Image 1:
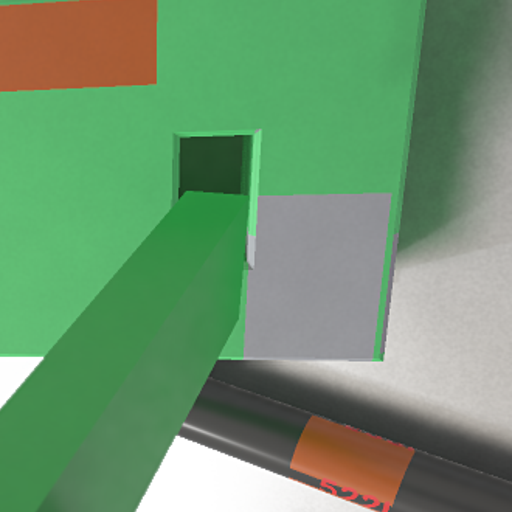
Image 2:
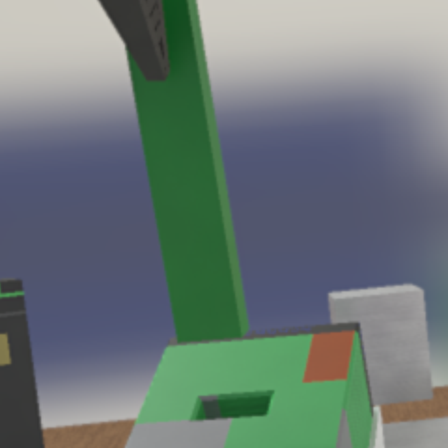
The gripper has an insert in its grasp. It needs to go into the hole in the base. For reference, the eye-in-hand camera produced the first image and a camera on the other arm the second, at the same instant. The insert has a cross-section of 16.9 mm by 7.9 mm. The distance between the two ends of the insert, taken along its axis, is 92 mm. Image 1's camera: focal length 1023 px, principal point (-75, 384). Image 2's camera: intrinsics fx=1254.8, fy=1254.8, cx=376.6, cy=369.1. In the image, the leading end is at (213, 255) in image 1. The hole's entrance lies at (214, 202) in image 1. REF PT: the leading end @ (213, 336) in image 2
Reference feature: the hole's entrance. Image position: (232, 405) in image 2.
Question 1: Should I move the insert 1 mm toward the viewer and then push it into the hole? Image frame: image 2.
No. Swing the insert's rear end 3 deg to the left and 14 deg toward the viewer, pivoting on its leading end. Then make that move, and push it straight in.
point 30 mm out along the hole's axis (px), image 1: (221, 272)
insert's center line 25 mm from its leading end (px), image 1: (163, 330)
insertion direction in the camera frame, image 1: [0.22, -0.44, 0.87]
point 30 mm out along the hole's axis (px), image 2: (209, 305)
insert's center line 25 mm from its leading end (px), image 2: (197, 239)
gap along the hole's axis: 21 mm
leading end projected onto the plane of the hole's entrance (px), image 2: (229, 404)
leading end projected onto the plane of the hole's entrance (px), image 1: (209, 209)
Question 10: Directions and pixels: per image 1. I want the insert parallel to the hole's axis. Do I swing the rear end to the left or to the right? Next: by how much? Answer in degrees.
right, 14 deg
